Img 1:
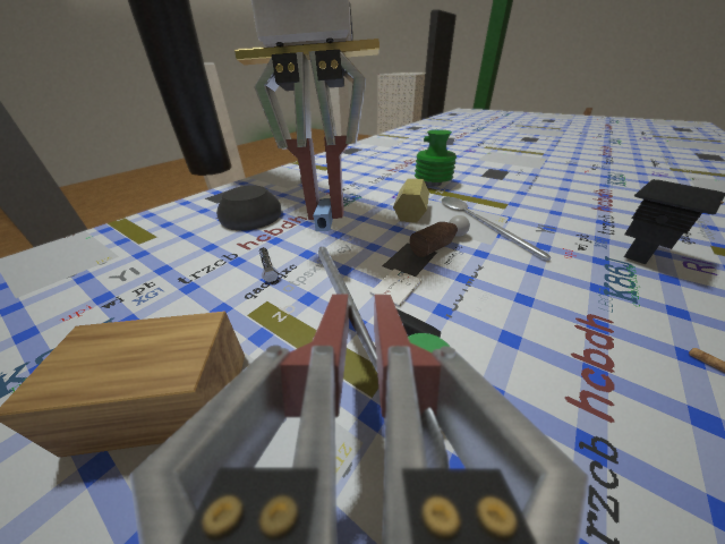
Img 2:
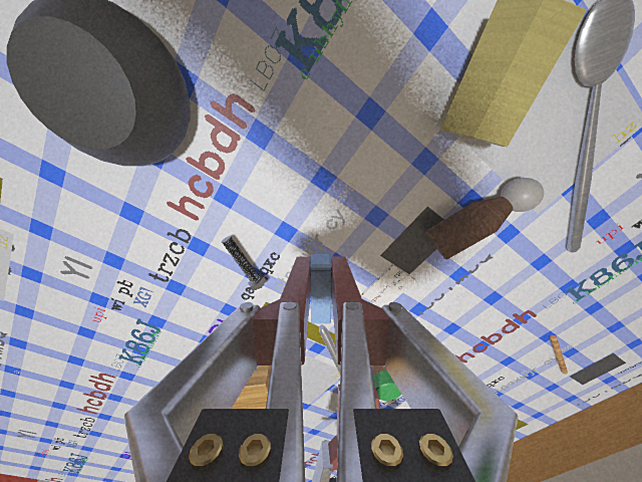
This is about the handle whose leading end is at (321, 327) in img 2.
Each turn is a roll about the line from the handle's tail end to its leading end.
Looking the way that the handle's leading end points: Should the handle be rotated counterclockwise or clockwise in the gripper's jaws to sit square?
Counterclockwise
